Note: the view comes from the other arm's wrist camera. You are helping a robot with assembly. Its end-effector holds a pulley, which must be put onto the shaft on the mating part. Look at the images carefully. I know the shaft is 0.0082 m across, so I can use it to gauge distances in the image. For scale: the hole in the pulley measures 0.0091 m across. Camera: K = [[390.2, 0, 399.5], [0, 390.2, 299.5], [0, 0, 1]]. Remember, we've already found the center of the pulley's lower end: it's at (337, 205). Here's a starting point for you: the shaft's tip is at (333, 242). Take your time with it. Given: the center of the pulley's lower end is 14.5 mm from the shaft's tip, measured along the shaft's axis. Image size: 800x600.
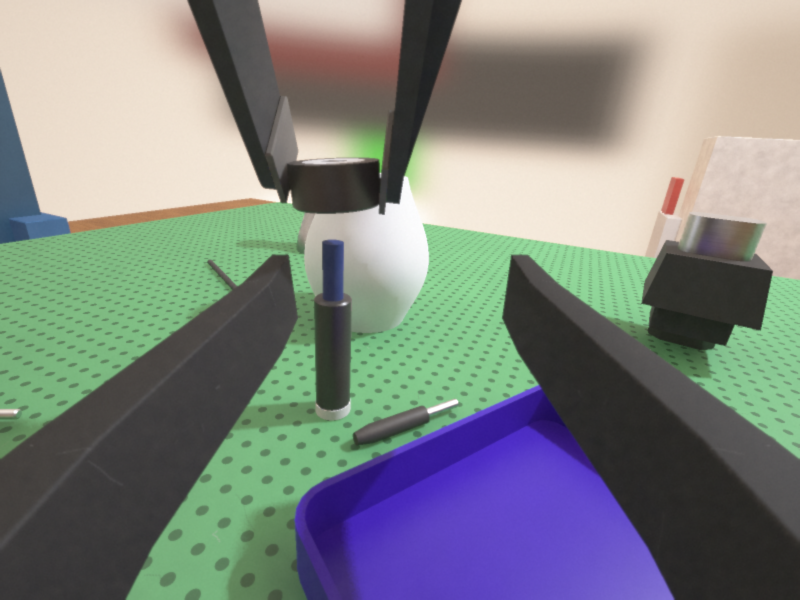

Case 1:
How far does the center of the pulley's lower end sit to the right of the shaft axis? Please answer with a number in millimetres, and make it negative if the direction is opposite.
+1.7

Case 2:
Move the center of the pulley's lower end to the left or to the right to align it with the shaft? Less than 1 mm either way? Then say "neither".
left

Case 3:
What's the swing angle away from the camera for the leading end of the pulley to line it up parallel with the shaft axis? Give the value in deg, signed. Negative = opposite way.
-1

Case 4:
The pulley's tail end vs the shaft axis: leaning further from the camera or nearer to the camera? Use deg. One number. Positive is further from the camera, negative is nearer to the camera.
-1

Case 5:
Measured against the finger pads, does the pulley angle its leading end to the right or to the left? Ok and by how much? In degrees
8° right

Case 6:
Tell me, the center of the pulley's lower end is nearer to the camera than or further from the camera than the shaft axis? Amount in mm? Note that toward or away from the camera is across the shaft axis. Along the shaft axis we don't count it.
5.5 mm nearer

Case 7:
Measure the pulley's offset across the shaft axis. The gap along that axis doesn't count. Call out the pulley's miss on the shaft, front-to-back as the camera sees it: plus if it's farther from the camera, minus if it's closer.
-5.5 mm
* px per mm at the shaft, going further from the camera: 0.7
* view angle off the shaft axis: 76°
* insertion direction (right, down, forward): [-0.06, 0.92, 0.38]
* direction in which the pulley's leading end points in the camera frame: [0.03, 0.91, 0.41]
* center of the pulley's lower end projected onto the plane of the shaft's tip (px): (337, 246)
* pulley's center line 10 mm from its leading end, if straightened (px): (337, 175)
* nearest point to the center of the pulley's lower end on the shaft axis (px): (333, 202)
